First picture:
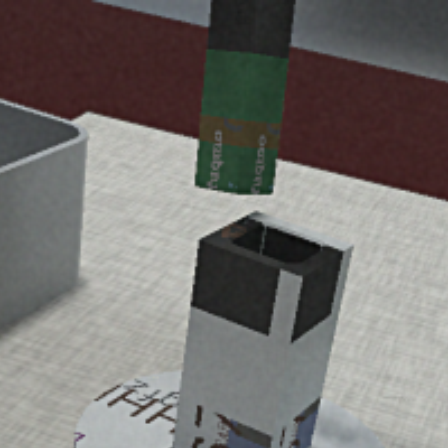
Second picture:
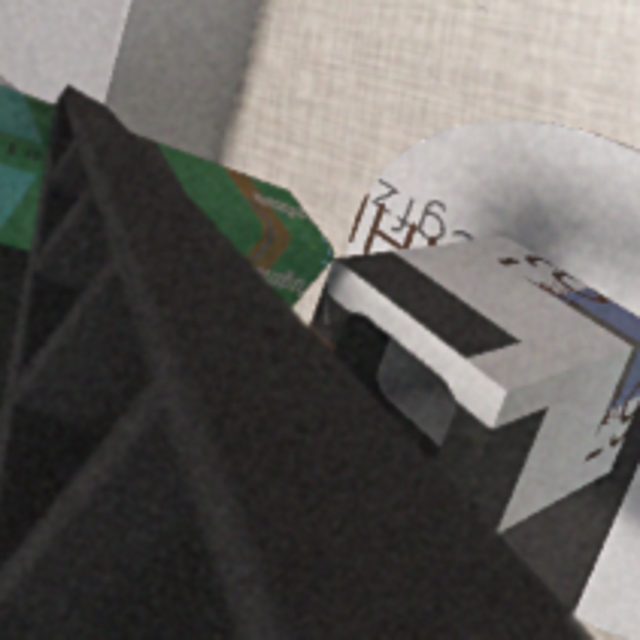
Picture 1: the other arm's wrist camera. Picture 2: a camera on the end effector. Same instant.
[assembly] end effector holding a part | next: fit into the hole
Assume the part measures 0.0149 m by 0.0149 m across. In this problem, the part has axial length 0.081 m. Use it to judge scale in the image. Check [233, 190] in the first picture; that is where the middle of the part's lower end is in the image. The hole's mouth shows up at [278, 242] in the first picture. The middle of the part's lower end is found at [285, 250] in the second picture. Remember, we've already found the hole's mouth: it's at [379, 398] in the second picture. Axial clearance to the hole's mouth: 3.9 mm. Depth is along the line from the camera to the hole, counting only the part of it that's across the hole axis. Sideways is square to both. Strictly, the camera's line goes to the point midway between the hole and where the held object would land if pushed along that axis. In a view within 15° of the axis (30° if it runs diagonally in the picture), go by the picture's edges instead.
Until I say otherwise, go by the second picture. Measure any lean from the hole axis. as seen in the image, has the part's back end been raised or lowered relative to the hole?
it's been raised.
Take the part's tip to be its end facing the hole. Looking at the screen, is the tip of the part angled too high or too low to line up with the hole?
Too low
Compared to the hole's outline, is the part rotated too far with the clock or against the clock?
with
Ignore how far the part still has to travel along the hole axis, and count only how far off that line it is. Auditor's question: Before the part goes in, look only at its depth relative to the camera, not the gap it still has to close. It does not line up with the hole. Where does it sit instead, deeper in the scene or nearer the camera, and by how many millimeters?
Deeper in the scene, 5 mm
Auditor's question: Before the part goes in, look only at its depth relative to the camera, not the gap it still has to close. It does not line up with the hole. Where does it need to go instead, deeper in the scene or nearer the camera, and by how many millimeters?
Nearer the camera, 5 mm
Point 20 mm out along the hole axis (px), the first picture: [292, 158]
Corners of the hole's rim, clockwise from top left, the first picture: [226, 240], [263, 221], [328, 243], [293, 264]
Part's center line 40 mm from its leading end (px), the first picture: [252, 13]
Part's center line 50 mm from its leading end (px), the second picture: [42, 174]
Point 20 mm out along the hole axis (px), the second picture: [294, 425]
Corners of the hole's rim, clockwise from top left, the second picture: [348, 303], [459, 394], [415, 506], [312, 402]
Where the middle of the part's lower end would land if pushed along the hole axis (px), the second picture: [300, 249]
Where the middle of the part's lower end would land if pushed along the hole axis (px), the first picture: [231, 206]
